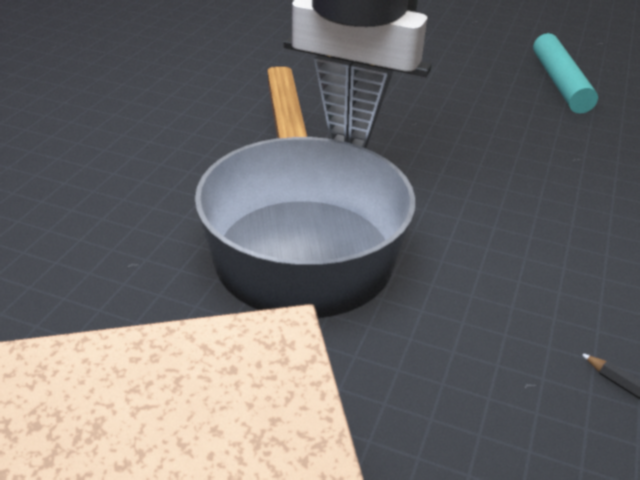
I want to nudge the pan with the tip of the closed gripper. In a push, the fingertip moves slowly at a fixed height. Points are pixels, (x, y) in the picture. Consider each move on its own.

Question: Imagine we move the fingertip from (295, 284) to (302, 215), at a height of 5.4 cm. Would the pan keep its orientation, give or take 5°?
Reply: Yes

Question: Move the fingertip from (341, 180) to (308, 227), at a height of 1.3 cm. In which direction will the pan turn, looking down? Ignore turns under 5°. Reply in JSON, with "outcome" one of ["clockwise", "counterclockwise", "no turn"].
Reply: {"outcome": "no turn"}

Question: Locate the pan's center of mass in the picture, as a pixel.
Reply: (303, 226)

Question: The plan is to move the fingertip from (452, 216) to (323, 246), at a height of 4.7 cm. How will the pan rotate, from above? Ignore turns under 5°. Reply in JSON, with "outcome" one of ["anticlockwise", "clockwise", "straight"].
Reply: {"outcome": "clockwise"}

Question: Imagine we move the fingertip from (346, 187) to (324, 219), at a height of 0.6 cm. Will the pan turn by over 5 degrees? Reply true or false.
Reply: false
